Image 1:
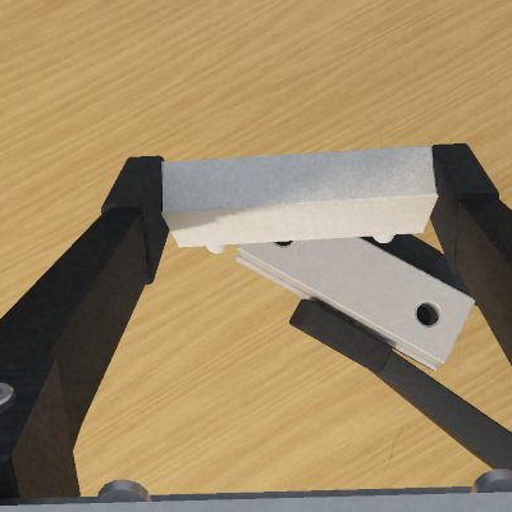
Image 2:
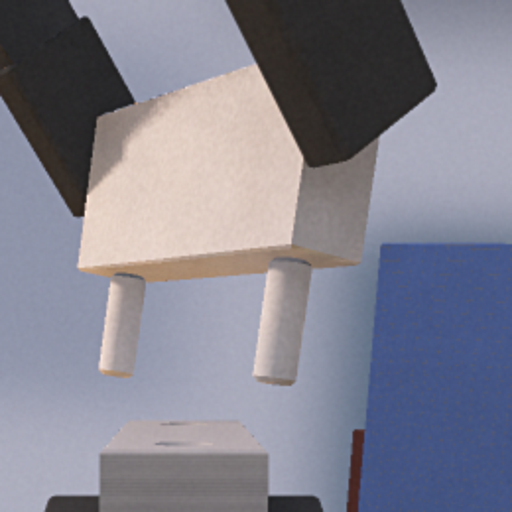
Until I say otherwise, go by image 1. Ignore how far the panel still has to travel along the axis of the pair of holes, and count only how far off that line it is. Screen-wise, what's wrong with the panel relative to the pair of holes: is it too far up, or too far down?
It's too far up on the screen.

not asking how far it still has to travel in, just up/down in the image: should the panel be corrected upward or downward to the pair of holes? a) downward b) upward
a

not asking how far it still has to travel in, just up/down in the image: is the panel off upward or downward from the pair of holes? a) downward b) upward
b

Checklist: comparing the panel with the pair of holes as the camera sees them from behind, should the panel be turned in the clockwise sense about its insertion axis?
Yes

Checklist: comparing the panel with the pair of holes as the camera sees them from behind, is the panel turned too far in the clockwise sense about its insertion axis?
No

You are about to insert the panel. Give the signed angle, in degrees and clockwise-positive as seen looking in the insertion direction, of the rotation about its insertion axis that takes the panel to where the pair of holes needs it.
+32°

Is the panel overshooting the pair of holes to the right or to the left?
left

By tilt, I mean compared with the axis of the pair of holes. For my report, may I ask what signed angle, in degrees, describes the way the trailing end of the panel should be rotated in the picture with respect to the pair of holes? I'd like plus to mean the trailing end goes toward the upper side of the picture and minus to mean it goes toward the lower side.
-9°

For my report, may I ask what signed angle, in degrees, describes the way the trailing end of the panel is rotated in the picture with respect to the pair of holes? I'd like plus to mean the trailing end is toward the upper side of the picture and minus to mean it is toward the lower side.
+9°

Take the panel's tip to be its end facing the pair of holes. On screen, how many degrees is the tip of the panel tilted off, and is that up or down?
9°, down
